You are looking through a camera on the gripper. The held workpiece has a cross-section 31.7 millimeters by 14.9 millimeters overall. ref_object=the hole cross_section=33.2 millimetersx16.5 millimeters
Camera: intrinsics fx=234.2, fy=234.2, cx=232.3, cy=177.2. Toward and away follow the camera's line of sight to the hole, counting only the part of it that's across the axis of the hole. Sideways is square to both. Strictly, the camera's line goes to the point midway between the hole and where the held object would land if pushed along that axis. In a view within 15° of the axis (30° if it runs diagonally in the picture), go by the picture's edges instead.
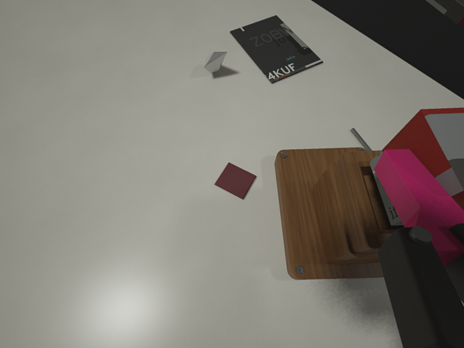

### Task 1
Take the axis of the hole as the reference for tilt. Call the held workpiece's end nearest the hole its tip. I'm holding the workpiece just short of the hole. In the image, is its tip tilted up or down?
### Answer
Down
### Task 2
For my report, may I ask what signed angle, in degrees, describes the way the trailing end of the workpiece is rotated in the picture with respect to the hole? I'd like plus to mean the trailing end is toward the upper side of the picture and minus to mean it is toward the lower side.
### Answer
+2°
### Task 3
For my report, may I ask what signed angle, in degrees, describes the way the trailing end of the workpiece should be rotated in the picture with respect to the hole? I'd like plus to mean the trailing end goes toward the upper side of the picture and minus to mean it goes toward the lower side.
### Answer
-2°
